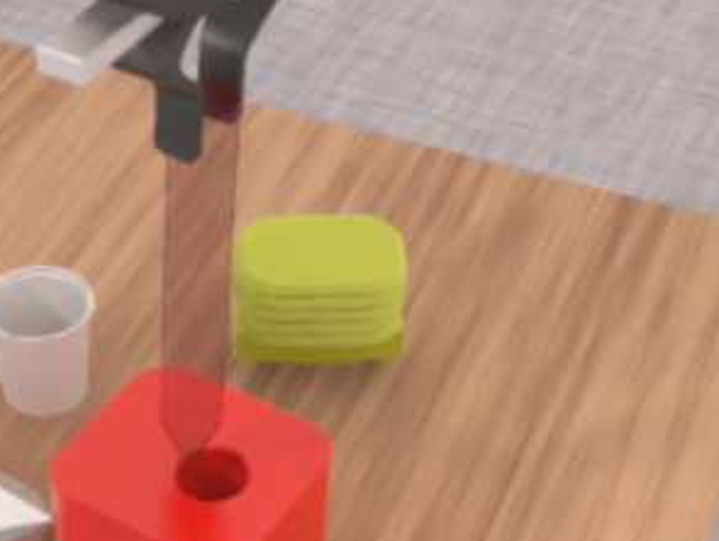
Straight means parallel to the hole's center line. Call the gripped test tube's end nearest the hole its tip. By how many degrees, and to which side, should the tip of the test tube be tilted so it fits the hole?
3° to the right

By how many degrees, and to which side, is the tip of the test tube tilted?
3° to the left

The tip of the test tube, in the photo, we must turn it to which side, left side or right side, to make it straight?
right

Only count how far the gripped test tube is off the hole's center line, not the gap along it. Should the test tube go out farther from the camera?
No

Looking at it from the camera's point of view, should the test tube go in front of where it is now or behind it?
front

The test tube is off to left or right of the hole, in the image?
Left

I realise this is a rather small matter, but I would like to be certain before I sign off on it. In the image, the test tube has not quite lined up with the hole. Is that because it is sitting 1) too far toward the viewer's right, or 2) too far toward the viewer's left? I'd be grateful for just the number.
2
